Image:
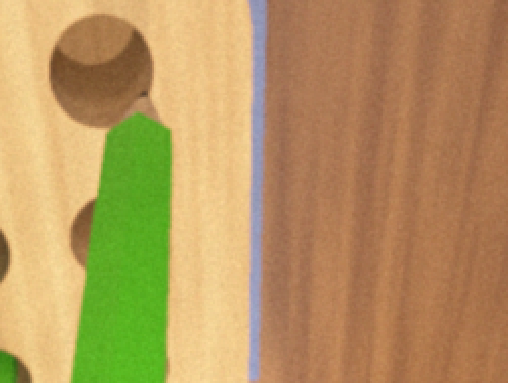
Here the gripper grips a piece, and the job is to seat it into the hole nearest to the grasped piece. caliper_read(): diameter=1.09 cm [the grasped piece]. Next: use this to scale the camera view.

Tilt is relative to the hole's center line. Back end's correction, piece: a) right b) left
a

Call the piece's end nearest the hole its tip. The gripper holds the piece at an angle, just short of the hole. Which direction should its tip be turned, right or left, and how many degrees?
Left, 8.5 degrees

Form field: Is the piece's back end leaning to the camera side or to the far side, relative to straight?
The back end leans 5.5° to the far side.

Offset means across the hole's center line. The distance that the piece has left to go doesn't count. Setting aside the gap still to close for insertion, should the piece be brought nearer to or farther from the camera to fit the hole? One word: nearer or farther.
nearer

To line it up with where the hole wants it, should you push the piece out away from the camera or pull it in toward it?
Pull in

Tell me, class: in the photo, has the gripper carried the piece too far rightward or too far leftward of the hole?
It has carried it too far rightward.
